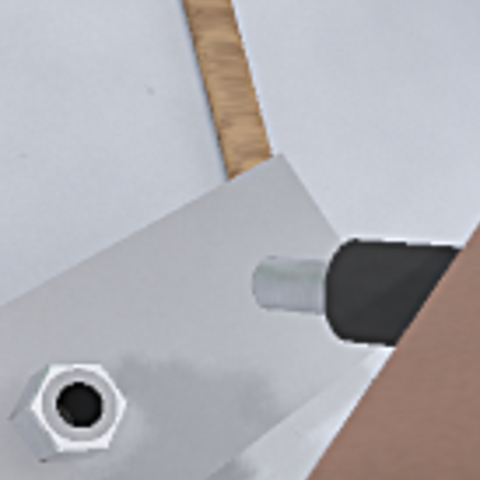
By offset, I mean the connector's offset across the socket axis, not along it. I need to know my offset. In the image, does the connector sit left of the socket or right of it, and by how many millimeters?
Right of it, 3 mm
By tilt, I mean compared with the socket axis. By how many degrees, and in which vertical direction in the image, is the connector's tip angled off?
13° up
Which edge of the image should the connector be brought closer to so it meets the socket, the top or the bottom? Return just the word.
bottom
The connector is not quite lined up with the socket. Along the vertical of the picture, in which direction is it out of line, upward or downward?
Upward
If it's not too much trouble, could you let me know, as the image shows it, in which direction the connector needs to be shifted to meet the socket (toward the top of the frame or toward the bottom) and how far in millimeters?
Toward the bottom of the frame, 3 mm
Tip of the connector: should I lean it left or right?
Right.
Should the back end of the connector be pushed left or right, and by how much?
Left, 29°
